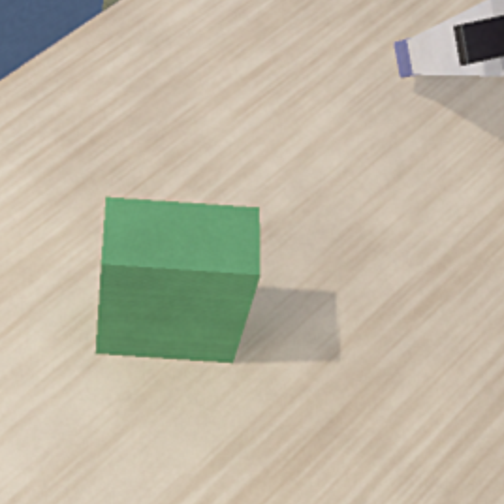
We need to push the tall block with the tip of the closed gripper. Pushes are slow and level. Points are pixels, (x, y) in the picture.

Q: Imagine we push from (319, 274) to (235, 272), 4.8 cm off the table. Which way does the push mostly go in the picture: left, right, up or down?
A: left

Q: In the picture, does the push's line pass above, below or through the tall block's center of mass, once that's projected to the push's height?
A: Through it

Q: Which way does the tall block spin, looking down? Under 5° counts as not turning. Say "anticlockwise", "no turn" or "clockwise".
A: no turn
